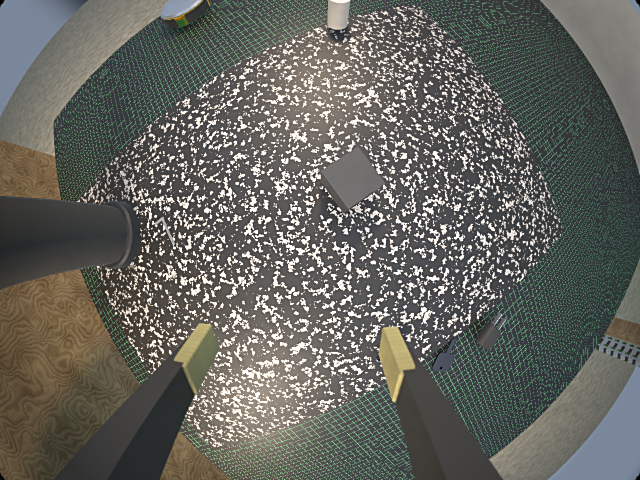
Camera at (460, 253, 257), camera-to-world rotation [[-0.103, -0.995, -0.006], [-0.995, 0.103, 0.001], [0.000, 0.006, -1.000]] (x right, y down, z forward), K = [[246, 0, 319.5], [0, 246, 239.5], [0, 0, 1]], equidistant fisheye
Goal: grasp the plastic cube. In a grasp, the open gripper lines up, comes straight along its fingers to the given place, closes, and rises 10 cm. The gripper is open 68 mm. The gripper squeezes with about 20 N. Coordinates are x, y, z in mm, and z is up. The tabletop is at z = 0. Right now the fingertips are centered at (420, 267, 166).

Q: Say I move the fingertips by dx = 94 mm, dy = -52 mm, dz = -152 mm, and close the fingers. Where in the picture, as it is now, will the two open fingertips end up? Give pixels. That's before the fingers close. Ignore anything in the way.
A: (318, 181) and (384, 182)

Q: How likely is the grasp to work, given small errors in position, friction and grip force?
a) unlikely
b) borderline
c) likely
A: c
